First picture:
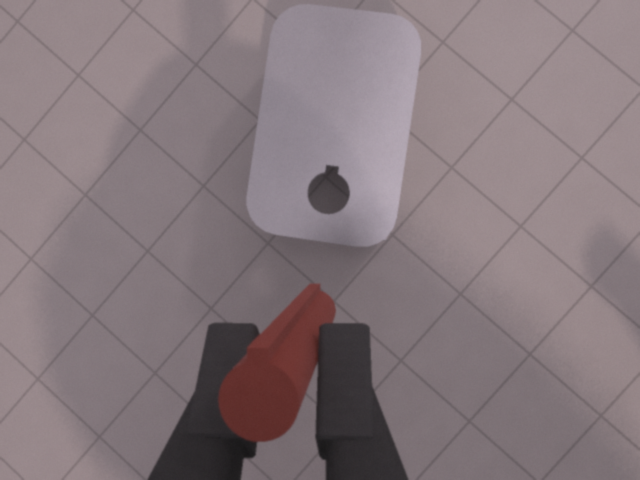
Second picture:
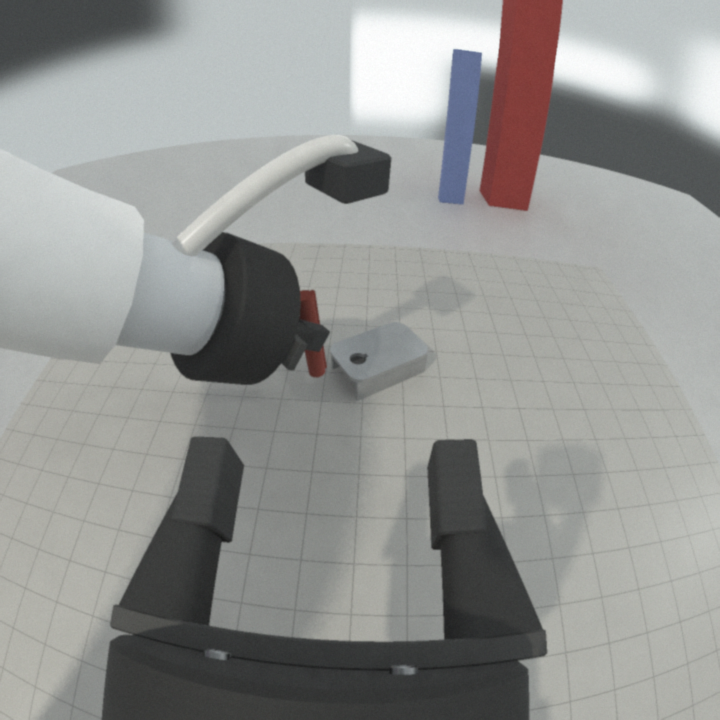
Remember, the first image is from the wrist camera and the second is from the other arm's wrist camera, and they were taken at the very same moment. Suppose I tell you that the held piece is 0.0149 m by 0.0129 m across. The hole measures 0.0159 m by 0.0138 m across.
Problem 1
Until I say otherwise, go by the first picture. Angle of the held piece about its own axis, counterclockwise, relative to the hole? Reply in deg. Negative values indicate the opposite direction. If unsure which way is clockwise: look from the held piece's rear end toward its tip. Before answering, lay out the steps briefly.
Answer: Across its tip, its midline runs from (295, 310) to (335, 310)
Matched to the hole, that would run from (295, 306) to (335, 313)
So it's rolled about 9° counterclockwise
So: 9

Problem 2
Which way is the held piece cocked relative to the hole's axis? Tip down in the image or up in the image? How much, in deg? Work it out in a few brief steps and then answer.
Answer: Tip at (315, 310)
50 mm back along its center line: (284, 360)
If it were straight, that would be at (298, 346)
The difference has a component of 13.9 px down in the image
At about 4.96 px/mm, that's 13.9 / 4.96 = 2.8 mm
Its rear end leans asin(2.8 / 50) = 3° that way, so its tip points up in the image
So: Up, 3 degrees

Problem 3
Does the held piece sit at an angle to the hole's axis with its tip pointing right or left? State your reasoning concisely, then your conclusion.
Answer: Tip at (315, 310)
50 mm back along its center line: (284, 360)
If it were straight, that would be at (298, 346)
The difference has a component of 14.1 px left
At about 4.92 px/mm, that's 14.1 / 4.92 = 2.9 mm
Its rear end leans asin(2.9 / 50) = 3° that way, so its tip points right
So: Right

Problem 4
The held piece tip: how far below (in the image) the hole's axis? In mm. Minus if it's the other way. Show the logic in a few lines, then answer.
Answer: Tip at (315, 310), hole at (328, 192)
Gap along the axis ≈ 4.6 mm
Pushed straight in, it lands at (316, 308)
Its miss has a component of 115.2 px down in the image
Scale that way ≈ 3.09 px/mm
Offset = 115.2 / 3.09 = 37.3 mm
So: 37.3
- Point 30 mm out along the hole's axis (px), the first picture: (323, 179)
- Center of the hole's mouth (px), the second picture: (357, 358)
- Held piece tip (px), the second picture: (317, 371)
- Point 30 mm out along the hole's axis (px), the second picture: (358, 330)
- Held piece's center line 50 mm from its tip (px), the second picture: (307, 320)
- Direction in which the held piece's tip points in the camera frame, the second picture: [0.07, 0.72, 0.69]
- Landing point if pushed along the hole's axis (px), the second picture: (317, 375)
